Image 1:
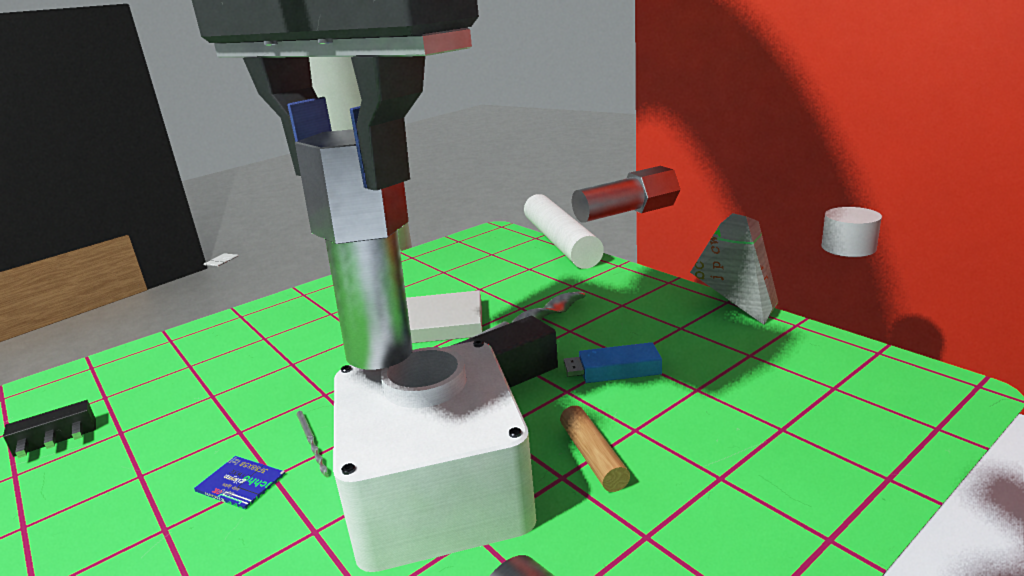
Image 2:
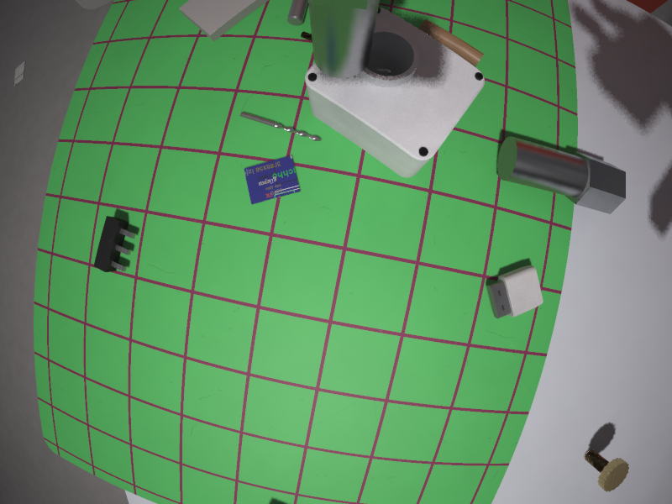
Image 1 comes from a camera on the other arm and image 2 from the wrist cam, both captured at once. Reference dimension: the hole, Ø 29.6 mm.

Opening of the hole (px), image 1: (422, 367)
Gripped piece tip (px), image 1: (379, 352)
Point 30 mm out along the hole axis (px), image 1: (412, 303)
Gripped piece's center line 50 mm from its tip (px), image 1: (363, 244)
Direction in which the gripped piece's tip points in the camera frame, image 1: [0.05, 0.91, 0.40]
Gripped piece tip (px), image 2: (341, 55)
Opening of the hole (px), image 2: (386, 53)
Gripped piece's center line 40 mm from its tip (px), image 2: (343, 5)
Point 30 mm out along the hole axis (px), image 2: (394, 19)
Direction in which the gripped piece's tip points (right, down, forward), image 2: [-0.02, 0.00, 1.00]
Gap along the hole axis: 1.9 mm
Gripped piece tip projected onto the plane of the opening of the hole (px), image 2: (341, 57)
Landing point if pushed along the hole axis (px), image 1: (380, 356)

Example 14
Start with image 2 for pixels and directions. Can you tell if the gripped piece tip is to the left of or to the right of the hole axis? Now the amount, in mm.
Left, 23.1 mm

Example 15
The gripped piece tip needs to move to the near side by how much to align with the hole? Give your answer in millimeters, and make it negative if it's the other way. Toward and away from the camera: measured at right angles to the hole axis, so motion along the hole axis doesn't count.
-6.1

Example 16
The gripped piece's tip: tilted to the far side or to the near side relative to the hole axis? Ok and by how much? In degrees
Near side, 2°

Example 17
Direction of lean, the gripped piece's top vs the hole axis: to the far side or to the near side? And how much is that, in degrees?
Far side, 2°

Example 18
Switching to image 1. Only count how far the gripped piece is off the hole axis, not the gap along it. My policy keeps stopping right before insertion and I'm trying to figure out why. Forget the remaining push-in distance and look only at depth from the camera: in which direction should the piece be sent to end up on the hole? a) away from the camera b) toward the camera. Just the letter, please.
b

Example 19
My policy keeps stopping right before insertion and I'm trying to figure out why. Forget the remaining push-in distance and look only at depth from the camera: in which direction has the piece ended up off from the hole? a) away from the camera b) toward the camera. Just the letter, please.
a
